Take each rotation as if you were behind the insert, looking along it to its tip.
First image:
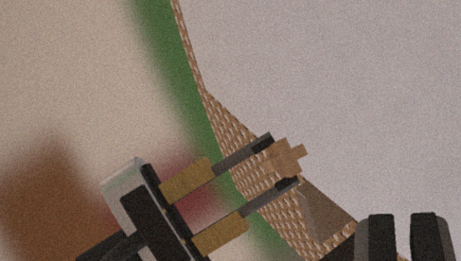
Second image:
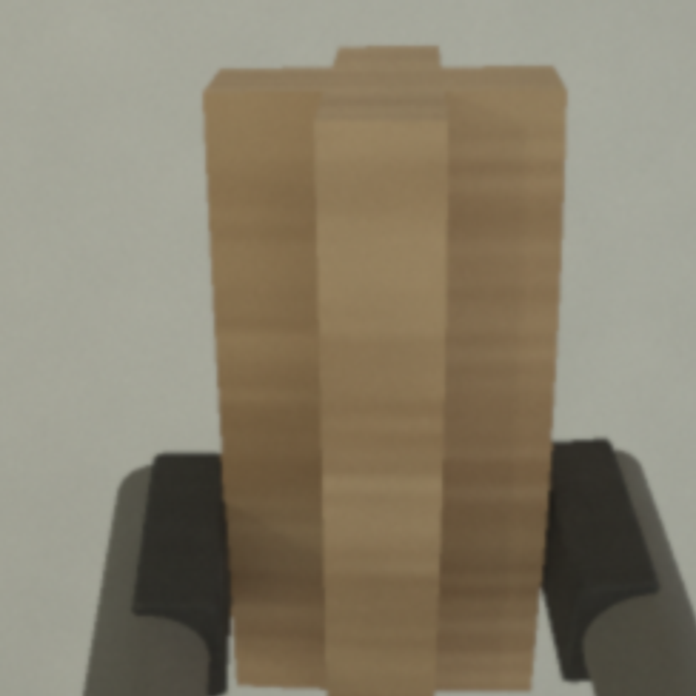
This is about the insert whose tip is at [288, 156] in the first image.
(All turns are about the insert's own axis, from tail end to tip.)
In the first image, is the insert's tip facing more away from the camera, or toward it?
Toward
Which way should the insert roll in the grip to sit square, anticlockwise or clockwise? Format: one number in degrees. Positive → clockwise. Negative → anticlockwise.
6
